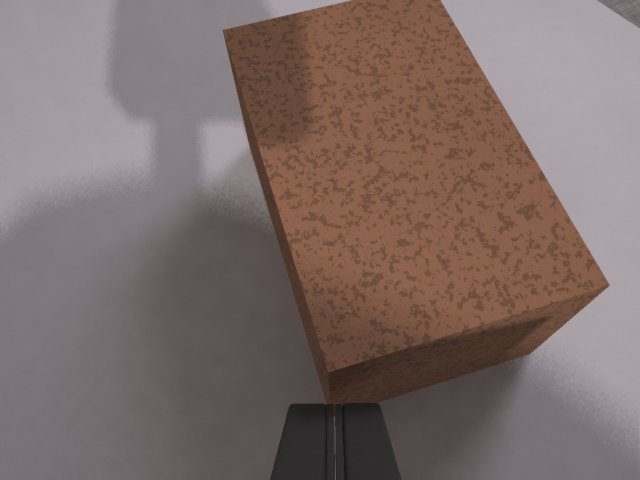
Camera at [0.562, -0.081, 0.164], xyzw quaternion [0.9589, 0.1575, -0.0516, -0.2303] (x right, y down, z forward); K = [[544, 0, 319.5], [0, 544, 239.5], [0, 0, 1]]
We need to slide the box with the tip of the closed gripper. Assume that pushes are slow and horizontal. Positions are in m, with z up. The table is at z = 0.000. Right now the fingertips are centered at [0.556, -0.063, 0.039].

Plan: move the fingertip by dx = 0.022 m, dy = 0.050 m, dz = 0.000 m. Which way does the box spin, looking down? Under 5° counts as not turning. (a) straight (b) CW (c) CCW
c

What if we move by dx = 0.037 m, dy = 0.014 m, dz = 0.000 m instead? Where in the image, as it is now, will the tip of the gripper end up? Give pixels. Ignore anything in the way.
[512, 415]
